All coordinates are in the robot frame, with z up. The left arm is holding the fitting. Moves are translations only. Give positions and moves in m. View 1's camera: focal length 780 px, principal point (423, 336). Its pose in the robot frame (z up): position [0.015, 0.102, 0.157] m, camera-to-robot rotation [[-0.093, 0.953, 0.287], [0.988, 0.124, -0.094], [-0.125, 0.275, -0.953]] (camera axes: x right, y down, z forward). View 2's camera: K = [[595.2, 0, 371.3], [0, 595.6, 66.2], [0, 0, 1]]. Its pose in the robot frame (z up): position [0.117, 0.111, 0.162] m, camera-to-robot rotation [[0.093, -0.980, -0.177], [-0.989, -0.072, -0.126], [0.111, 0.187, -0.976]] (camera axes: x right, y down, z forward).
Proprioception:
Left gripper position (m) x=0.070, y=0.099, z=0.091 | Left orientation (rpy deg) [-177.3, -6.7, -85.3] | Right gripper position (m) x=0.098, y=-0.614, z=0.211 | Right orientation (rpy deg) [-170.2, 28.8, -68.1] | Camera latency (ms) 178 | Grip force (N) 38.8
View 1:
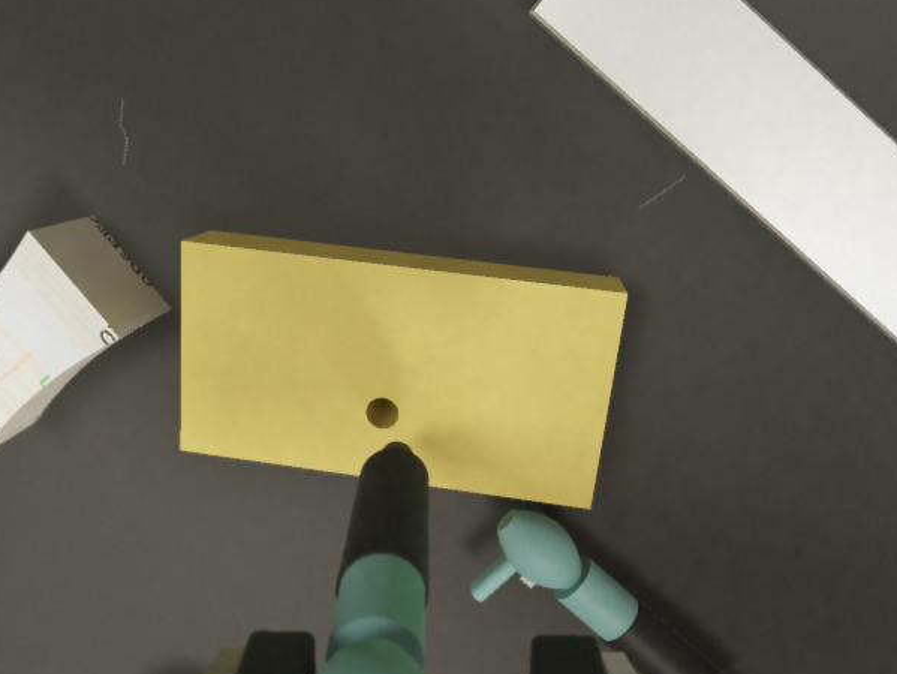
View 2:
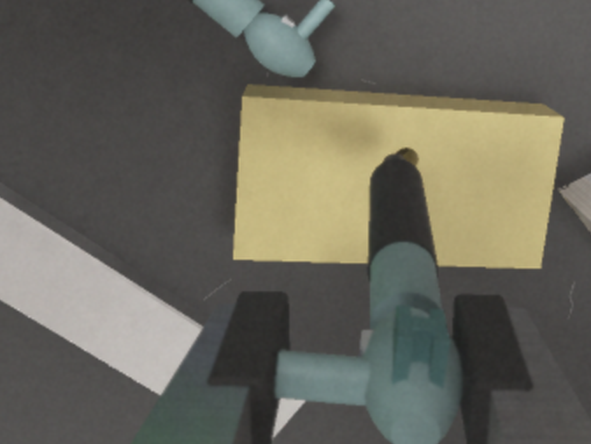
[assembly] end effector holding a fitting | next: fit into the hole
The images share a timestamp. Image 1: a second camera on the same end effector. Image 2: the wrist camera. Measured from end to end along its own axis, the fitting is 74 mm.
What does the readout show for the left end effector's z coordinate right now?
0.091

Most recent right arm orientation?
[-170.2, 28.8, -68.1]
